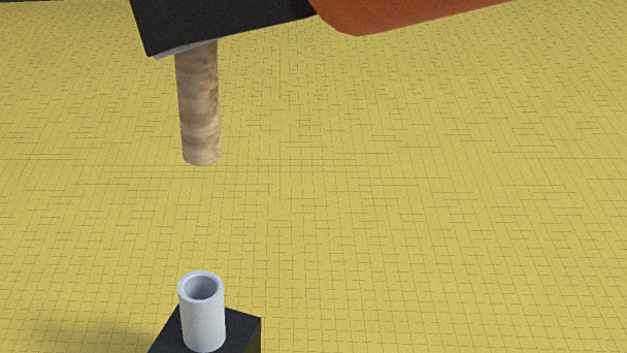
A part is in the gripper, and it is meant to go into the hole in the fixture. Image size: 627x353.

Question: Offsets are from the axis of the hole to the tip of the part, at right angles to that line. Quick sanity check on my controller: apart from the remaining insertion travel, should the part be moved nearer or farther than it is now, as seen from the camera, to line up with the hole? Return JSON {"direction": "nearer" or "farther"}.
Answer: {"direction": "farther"}
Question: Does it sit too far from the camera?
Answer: No.
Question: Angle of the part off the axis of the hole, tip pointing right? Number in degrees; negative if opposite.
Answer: 0
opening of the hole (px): [200, 286]
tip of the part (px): [202, 156]
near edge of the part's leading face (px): [203, 166]
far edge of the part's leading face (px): [201, 147]
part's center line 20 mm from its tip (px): [199, 108]
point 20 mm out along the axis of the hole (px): [197, 253]
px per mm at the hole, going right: 2.2
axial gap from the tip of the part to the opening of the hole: 71.2 mm
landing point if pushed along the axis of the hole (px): [211, 290]
